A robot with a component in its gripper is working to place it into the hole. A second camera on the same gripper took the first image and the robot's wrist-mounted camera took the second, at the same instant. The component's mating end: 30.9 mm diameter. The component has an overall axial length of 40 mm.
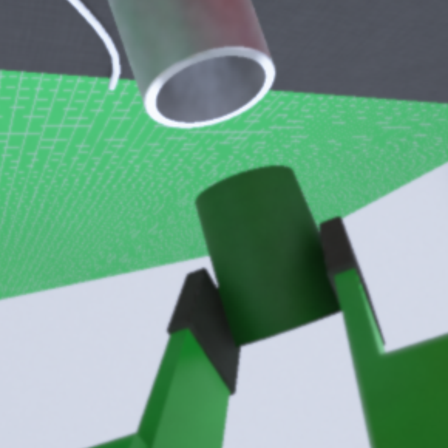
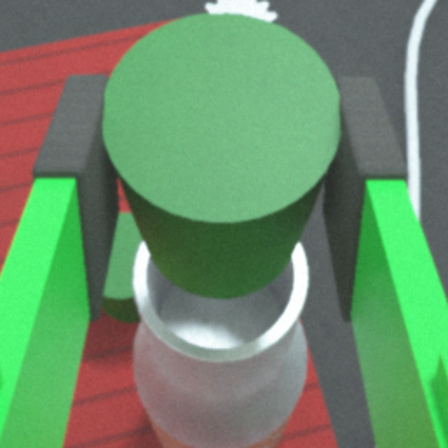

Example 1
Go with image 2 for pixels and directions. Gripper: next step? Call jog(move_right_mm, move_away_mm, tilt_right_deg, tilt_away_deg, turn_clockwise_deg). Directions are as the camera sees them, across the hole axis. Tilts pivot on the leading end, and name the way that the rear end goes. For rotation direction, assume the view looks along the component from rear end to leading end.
jog(-0.1, 0.2, 0, 0, 0)

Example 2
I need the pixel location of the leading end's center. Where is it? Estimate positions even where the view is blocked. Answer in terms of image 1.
(244, 188)

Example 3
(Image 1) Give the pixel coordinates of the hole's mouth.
(212, 93)

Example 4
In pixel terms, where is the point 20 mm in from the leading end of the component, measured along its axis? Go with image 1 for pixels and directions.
(268, 257)

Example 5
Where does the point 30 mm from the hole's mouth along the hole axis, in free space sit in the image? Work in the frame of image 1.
(247, 194)

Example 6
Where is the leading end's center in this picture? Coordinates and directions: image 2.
(221, 223)

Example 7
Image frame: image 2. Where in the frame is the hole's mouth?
(220, 273)

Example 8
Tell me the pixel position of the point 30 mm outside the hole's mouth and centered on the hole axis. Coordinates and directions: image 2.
(220, 218)

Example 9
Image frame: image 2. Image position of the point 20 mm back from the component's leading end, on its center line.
(221, 174)

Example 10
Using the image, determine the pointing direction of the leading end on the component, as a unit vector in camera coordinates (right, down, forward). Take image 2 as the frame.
[-0.03, 0.44, 0.90]

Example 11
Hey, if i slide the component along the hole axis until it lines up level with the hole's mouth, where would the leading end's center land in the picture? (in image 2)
(221, 274)

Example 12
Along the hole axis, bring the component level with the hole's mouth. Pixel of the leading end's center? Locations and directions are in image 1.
(211, 92)
